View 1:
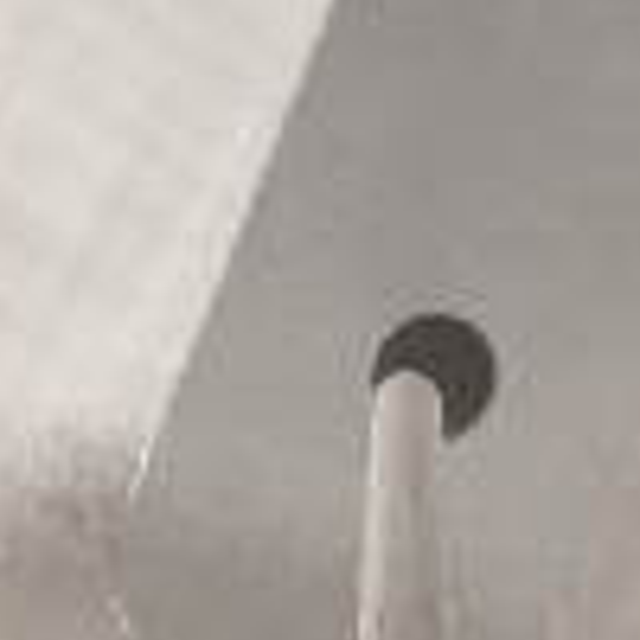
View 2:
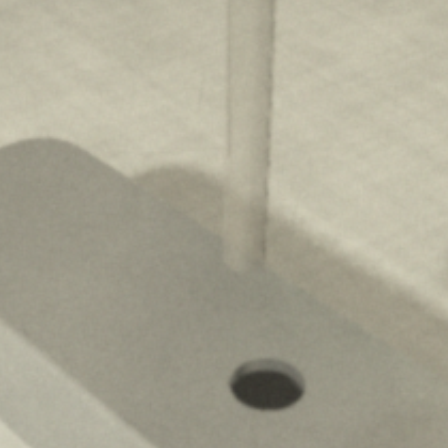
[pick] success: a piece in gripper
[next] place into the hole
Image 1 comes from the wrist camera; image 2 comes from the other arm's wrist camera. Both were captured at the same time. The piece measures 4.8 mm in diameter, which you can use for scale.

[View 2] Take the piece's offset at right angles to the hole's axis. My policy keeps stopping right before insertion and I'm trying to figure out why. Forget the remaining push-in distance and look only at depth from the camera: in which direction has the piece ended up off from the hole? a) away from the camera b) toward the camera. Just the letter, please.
b

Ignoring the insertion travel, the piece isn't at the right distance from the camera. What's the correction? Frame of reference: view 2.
Move it farther from the camera.

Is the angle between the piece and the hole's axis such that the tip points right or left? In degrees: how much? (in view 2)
right, 1 deg

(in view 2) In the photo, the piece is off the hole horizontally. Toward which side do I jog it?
The right side

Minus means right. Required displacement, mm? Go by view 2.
-3.6 mm

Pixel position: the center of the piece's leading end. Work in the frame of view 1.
(407, 406)

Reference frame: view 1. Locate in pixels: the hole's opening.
(435, 378)

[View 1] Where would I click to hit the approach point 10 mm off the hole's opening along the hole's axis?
(437, 409)

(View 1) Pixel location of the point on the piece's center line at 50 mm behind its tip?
(404, 622)

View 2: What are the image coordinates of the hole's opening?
(267, 384)

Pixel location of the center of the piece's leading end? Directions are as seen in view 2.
(245, 259)

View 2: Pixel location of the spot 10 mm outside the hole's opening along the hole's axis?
(271, 327)

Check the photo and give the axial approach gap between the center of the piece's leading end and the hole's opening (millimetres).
21.4 mm

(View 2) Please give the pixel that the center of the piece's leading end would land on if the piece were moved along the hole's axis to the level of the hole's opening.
(239, 389)

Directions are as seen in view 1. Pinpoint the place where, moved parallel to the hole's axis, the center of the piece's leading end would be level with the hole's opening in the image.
(405, 340)

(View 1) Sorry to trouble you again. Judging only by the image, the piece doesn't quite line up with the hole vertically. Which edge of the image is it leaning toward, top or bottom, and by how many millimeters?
Top, 3.0 mm

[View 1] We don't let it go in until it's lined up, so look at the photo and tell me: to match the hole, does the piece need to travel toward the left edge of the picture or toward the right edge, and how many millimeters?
Toward the right edge, 2.4 mm

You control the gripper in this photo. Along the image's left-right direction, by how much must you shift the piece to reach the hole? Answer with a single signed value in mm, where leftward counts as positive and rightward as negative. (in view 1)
-2.4 mm
